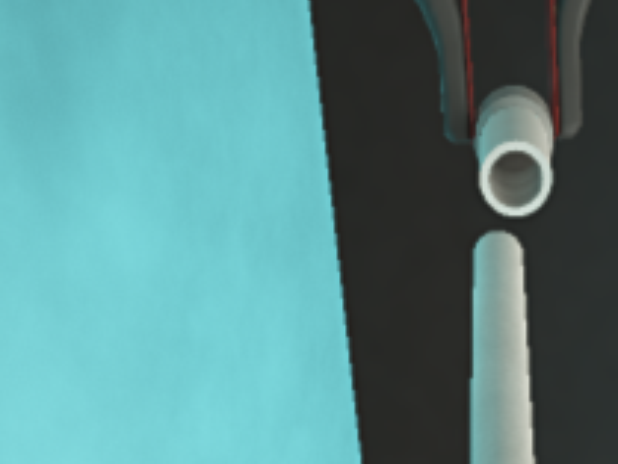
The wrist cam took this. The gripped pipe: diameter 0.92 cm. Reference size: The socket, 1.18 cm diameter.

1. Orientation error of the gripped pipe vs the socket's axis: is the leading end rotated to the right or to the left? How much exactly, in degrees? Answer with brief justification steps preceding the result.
Leading end at (498, 255)
50 mm back along its center line: (501, 413)
If it were straight, that would be at (501, 413)
The difference has a component of 0.0 px to the right
At about 6.36 px/mm, that's 0.0 / 6.36 = 0.0 mm
Its tail end leans asin(0.0 / 50) = 0° that way
Final answer: 0°

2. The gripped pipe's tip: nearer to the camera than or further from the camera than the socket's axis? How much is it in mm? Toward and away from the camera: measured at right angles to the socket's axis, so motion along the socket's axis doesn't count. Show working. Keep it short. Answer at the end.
Leading end at (498, 255), socket at (515, 179)
Gap along the axis ≈ 29.1 mm
Pushed straight in, it lands at (496, 188)
Its miss has a component of 7.7 px further from the camera
Scale that way ≈ 4.87 px/mm
Offset = 7.7 / 4.87 = 1.6 mm
Final answer: further, 1.6 mm

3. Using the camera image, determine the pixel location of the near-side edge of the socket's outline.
(515, 150)

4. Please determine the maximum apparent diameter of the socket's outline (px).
58 px

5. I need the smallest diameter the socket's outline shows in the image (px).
55 px
